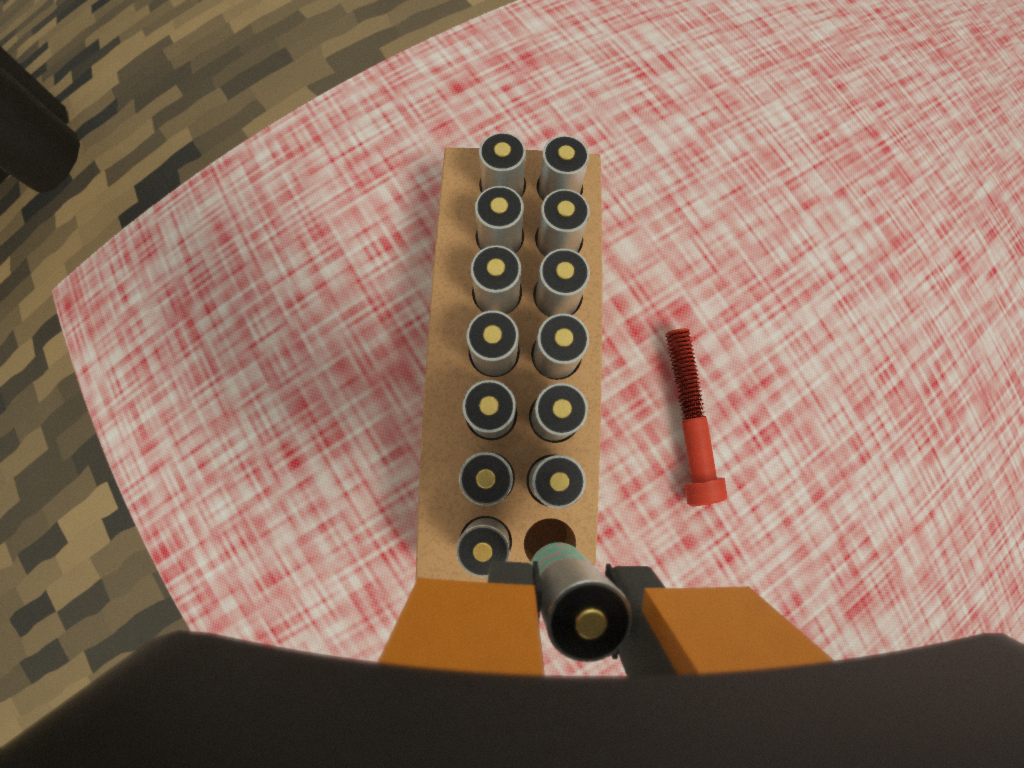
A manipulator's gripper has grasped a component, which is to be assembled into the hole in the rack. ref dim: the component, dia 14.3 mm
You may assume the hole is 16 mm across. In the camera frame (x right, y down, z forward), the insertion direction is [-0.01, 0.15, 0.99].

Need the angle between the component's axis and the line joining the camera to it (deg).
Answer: 12 degrees
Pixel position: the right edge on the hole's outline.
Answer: (576, 543)
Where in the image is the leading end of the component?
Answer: (557, 570)
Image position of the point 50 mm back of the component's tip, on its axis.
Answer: (590, 622)
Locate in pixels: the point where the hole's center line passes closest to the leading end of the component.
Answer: (560, 560)
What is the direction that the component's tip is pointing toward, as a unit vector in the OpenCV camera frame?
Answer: [-0.03, 0.15, 0.99]
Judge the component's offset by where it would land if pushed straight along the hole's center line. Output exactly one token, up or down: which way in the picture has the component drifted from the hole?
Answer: down
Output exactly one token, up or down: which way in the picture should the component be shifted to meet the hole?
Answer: up
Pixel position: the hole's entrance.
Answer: (550, 544)
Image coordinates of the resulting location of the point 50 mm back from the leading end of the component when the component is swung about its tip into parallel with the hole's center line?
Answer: (585, 621)
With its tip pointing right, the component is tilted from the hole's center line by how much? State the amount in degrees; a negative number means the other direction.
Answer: -1
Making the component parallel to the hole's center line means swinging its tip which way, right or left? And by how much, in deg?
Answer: right, 1 degree
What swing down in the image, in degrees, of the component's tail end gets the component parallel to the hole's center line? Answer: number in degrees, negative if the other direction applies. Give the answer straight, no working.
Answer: 0
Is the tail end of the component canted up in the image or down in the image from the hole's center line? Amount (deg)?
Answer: 0 degrees
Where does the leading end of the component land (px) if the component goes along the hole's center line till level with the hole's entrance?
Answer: (548, 552)
